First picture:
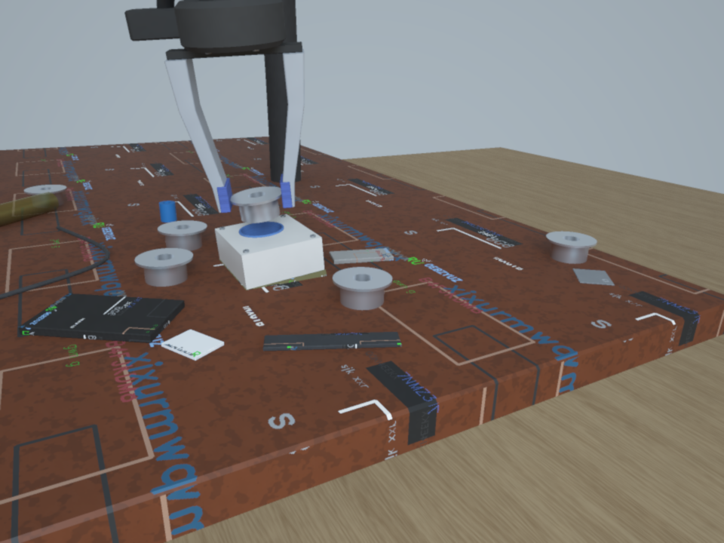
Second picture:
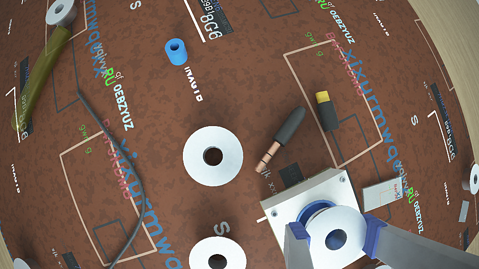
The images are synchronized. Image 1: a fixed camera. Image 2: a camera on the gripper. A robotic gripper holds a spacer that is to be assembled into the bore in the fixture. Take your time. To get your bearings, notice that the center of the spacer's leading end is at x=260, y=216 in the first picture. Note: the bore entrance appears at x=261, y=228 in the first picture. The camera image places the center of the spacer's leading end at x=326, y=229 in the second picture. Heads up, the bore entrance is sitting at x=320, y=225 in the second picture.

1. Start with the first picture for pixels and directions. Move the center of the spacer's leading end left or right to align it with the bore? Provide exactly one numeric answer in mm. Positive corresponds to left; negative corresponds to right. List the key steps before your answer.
Leading end at x=260, y=216, bore at x=261, y=228
Gap along the axis ≈ 11.5 mm
Pushed straight in, it lands at x=262, y=228
Its miss has a component of 1.1 px right
Scale that way ≈ 1.15 px/mm
Offset = 1.1 / 1.15 = 1.0 mm
So: 1.0
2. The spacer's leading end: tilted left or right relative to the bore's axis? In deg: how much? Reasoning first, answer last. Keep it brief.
Leading end at x=260, y=216
10 mm back along its center line: x=258, y=205
If it were straight, that would be at x=259, y=204
The difference has a component of 0.7 px left
At about 1.17 px/mm, that's 0.7 / 1.17 = 0.6 mm
Its tail end leans asin(0.6 / 10) = 3° that way, so its leading end points right
So: 3° right
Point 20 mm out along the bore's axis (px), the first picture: x=258, y=206
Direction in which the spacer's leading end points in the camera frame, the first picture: [0.11, 0.90, 0.43]
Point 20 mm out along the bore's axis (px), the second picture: x=330, y=233
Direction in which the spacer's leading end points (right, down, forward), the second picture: [0.06, 0.06, 1.00]
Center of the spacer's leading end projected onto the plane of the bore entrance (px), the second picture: x=321, y=224
